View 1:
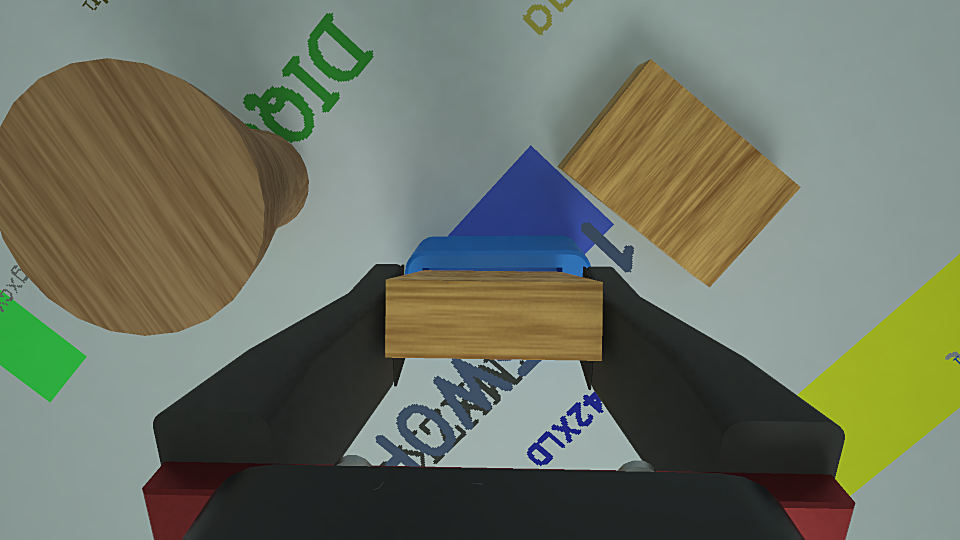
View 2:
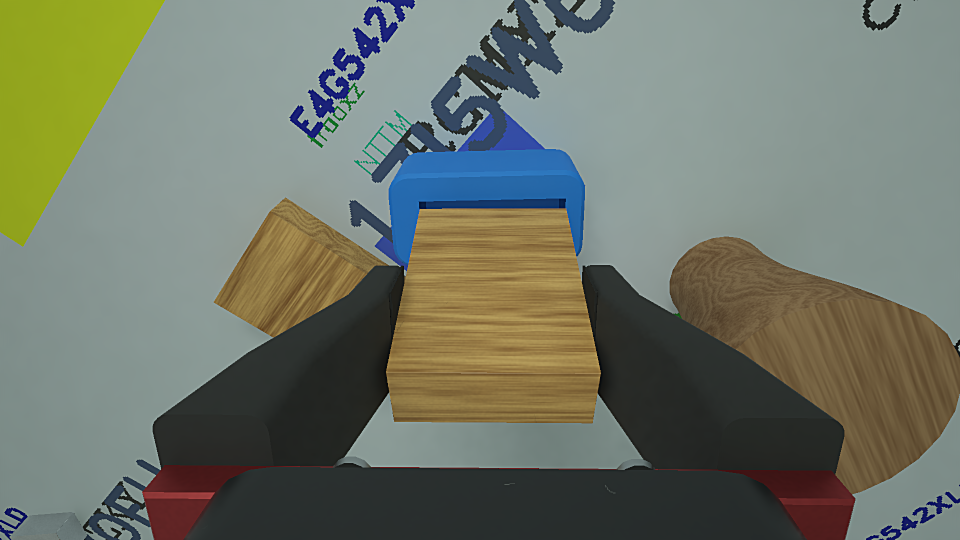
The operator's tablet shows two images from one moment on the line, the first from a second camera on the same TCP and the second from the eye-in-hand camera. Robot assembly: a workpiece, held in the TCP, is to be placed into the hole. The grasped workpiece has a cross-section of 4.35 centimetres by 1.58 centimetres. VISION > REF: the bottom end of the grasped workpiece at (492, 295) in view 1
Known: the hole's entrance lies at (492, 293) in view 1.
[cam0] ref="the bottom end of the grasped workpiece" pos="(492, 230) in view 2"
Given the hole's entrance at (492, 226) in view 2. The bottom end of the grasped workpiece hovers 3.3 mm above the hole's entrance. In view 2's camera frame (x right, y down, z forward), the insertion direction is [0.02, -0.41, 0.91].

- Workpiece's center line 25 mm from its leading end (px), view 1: (492, 302)
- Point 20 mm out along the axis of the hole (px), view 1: (492, 312)
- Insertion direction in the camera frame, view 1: [0.03, -0.22, 0.97]
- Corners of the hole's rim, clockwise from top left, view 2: (418, 201), (565, 198), (564, 250), (422, 252)
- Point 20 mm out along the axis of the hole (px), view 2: (492, 251)
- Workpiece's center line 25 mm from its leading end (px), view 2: (492, 280)
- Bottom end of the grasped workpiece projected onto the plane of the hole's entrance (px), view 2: (492, 226)
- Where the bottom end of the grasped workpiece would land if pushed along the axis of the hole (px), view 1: (492, 292)
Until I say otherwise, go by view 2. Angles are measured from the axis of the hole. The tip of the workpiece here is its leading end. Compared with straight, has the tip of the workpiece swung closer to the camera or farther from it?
closer
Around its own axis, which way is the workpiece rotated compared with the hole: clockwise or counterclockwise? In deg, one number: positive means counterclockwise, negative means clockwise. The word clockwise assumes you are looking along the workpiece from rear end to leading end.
-1
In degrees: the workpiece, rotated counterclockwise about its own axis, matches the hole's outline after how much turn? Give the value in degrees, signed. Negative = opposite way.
+1
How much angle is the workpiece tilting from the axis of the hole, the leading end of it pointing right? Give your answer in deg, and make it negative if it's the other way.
0
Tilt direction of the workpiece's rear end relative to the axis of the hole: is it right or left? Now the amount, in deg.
0°
